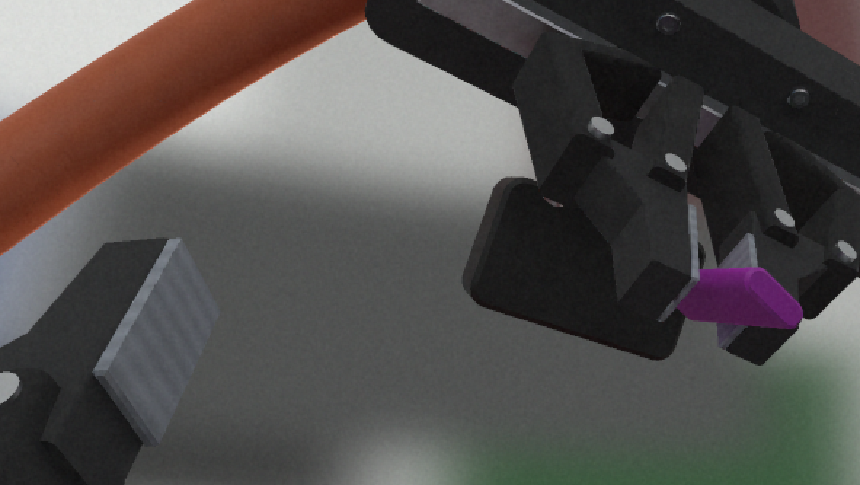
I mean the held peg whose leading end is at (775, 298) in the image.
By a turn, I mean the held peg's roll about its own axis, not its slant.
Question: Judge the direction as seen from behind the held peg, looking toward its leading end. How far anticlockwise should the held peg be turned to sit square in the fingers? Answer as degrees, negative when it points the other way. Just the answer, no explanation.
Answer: -19
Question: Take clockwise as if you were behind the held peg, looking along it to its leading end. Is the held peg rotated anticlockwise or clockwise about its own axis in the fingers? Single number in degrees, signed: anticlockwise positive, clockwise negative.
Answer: 19
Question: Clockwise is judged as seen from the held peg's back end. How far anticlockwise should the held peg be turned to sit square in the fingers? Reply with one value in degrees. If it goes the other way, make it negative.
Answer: -19
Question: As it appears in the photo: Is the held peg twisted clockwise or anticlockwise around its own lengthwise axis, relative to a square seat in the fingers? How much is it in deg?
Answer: Clockwise, 19 deg
